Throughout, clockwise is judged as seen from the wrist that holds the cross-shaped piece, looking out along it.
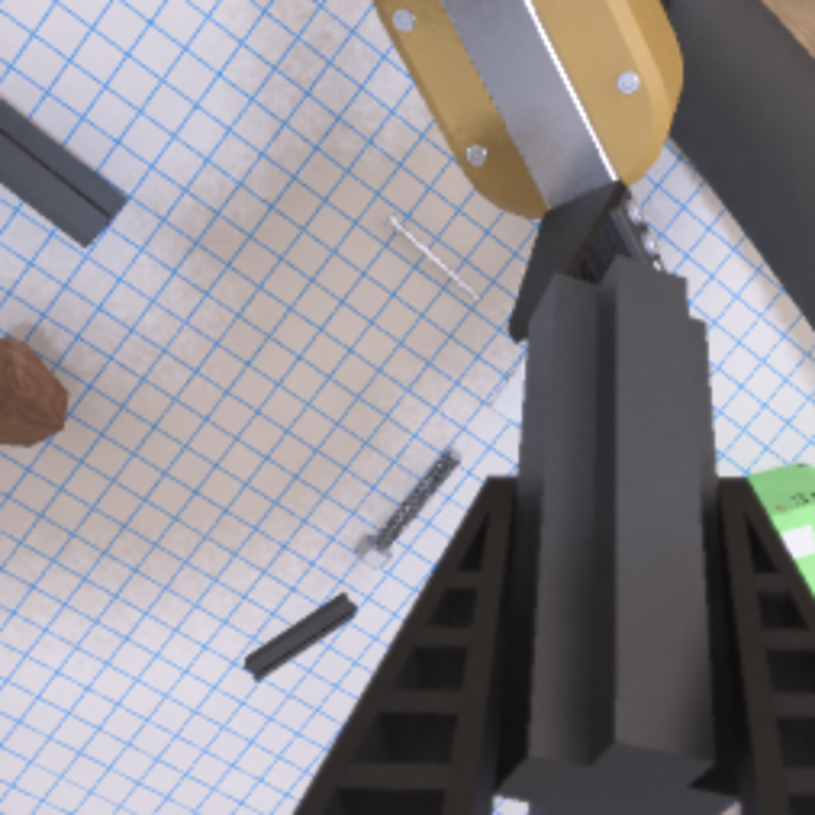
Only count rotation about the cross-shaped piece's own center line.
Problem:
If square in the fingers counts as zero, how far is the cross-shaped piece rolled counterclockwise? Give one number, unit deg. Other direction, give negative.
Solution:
-24.2
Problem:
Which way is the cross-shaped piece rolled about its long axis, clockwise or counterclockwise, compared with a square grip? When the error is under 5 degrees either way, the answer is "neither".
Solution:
Clockwise
